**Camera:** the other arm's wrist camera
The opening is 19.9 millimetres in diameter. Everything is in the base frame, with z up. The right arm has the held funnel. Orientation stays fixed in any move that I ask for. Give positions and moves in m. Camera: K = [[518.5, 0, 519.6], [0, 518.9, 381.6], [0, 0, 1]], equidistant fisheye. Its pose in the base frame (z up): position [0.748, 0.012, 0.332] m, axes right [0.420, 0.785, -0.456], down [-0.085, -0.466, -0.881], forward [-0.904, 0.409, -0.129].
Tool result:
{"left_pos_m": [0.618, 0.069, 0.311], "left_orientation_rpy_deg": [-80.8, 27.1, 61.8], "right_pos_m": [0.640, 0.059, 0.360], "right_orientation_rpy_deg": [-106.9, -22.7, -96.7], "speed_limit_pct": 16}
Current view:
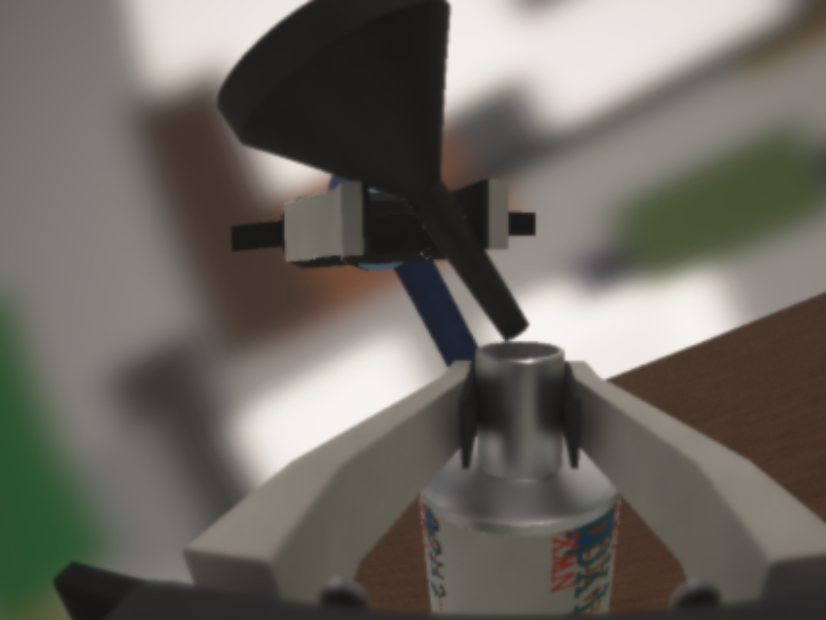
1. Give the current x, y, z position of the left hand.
[0.618, 0.069, 0.311]
